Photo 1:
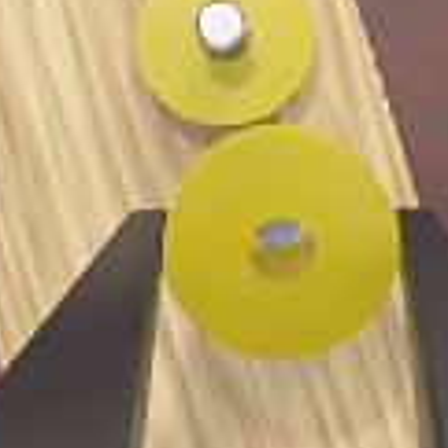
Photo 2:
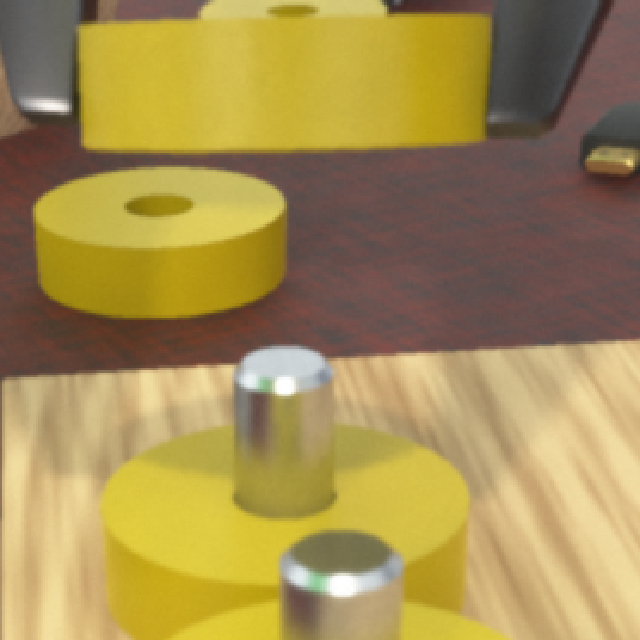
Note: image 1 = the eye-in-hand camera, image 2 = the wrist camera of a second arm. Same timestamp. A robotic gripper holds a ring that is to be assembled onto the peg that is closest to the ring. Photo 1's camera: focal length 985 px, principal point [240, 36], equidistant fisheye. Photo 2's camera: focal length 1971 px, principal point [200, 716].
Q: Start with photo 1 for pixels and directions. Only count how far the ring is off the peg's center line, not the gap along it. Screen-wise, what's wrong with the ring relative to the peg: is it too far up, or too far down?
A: It's too far down on the screen.
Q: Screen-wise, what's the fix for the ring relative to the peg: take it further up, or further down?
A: Take it further up on the screen.
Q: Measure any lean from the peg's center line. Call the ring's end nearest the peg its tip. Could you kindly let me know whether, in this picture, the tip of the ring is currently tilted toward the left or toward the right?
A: The tip is tilted toward the left.
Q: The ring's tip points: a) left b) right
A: a
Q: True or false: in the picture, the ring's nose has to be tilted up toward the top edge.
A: False
